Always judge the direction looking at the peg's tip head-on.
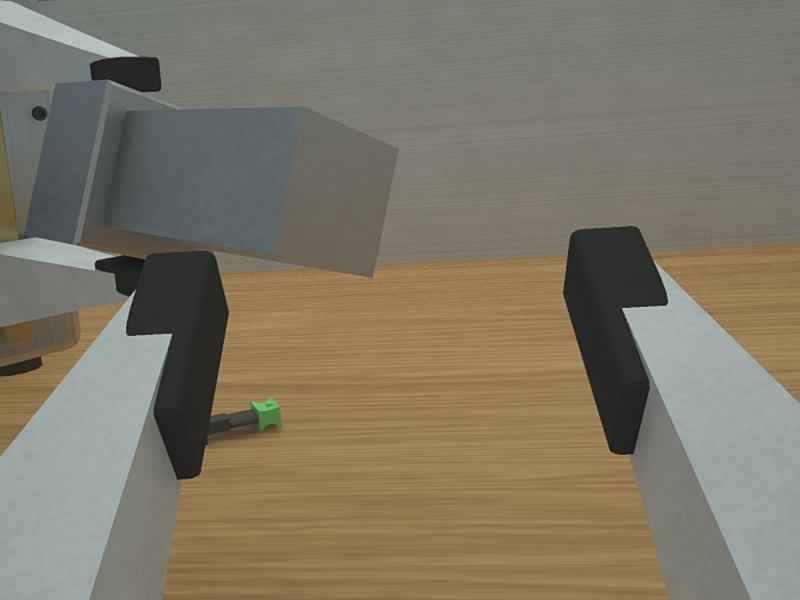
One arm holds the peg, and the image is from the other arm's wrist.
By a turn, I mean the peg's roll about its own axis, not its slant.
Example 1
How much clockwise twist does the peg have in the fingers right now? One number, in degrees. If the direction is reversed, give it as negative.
19.9
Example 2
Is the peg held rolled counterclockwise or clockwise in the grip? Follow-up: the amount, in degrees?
19.9° clockwise
